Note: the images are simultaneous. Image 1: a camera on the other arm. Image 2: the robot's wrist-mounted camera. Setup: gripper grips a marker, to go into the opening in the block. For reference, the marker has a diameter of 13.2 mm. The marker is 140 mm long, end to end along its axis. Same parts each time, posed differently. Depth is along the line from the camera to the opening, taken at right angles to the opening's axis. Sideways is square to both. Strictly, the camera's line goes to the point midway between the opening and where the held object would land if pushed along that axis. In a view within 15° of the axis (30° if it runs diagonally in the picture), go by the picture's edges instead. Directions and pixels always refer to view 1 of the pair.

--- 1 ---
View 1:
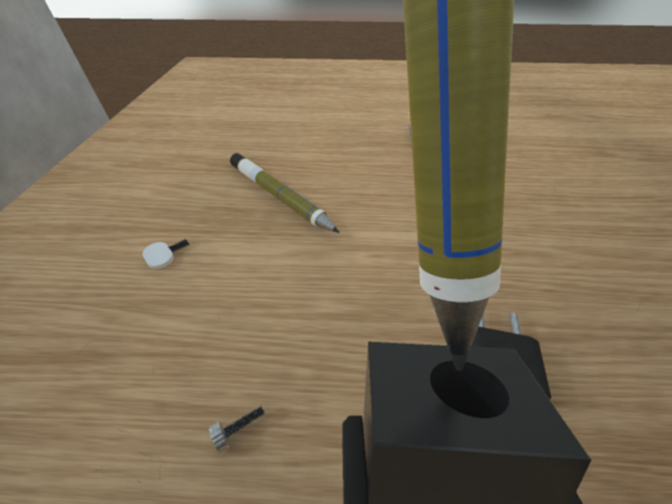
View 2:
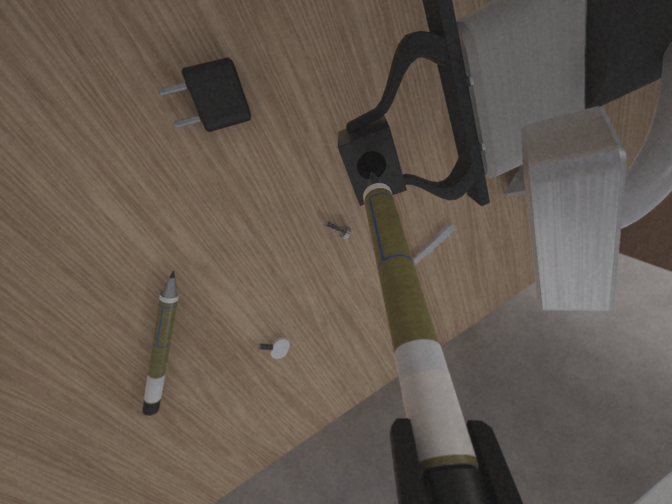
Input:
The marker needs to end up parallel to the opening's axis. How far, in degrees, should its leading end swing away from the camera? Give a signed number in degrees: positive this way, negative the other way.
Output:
-5
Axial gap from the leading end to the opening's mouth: 4 mm

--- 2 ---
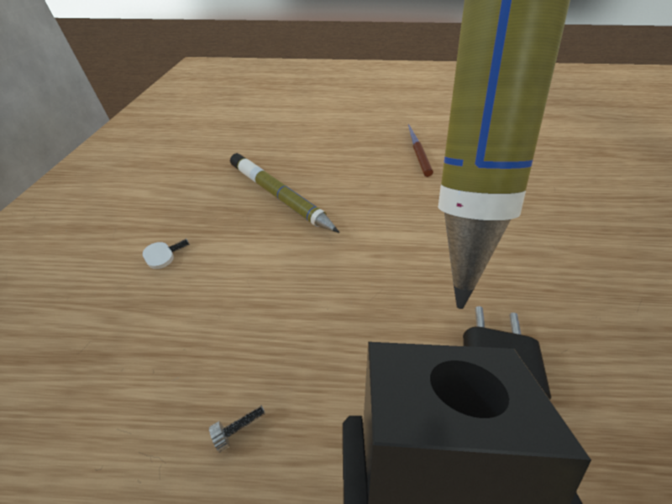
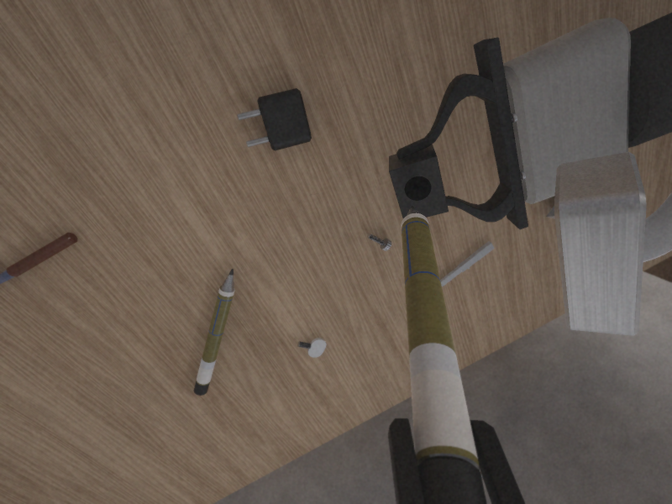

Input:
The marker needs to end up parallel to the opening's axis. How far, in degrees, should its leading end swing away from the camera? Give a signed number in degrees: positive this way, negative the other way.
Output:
0

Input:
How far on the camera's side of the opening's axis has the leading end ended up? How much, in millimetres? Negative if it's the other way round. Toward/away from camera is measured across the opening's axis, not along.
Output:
-3
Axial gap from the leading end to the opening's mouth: 16 mm

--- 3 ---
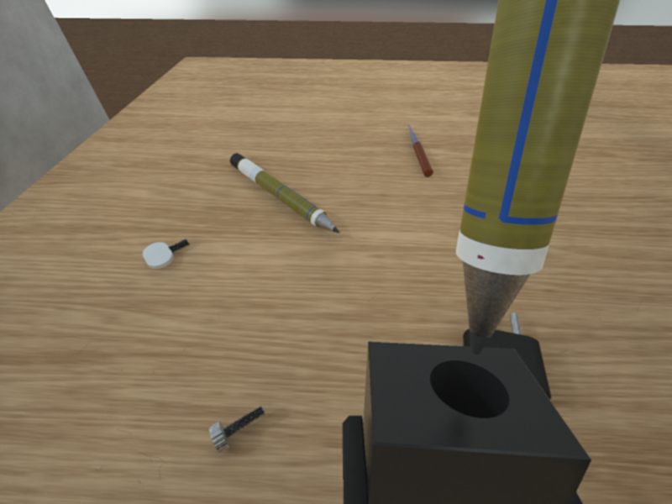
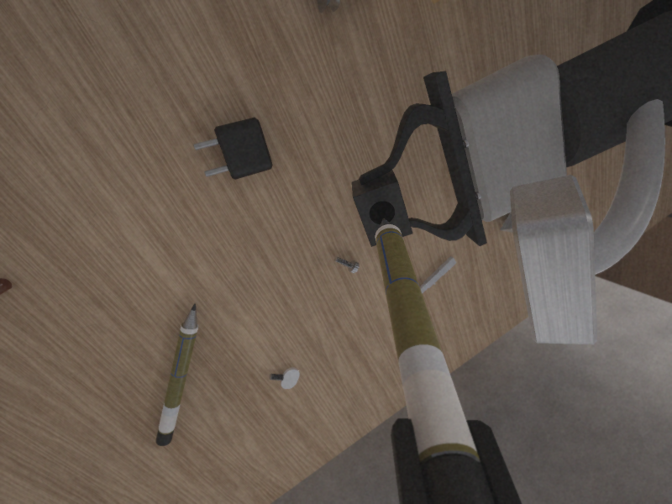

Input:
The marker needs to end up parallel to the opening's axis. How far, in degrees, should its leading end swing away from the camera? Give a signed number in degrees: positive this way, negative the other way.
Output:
0

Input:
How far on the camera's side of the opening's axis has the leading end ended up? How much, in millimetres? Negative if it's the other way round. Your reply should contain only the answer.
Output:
0
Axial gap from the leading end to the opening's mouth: 9 mm

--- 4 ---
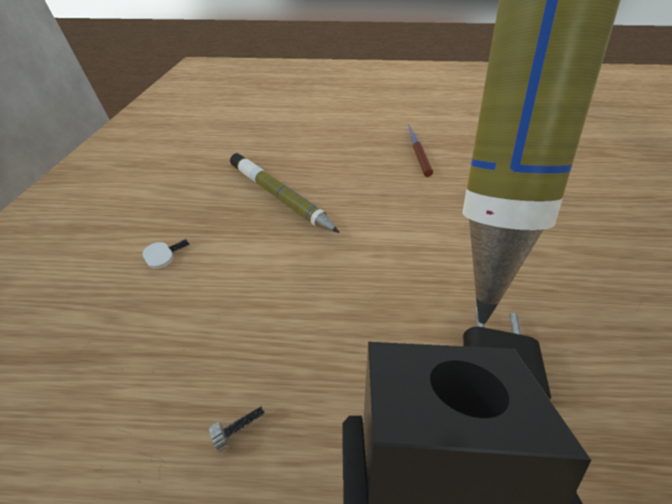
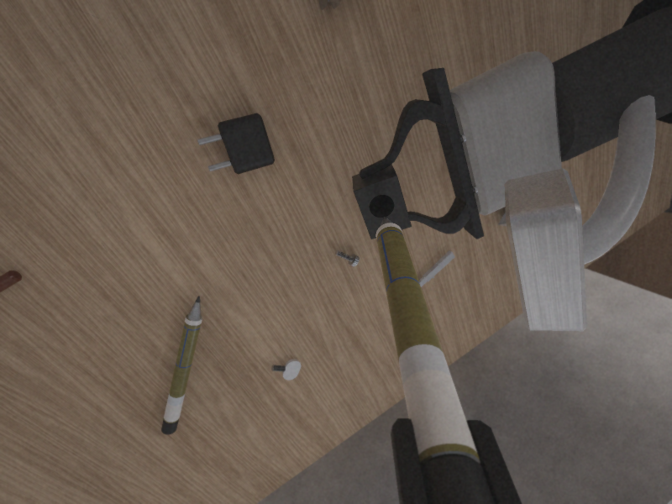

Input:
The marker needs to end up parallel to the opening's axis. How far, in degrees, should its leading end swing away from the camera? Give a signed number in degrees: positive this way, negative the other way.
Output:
0
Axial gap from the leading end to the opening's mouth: 16 mm
